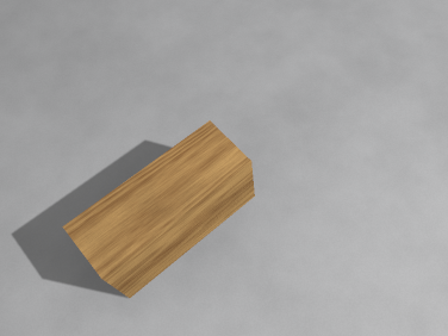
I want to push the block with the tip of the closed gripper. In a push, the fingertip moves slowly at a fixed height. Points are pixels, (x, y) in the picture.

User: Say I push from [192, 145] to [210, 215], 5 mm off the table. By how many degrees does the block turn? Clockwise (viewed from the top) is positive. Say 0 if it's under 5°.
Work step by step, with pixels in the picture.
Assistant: In the picture, it goes mostly down.
The center of mass is at [169, 209]. Projected to the push's height, it's at [175, 221].
The push's line passes right of the center of mass.
Pushing down, right of the center of mass, turns it clockwise.
Answer: 41
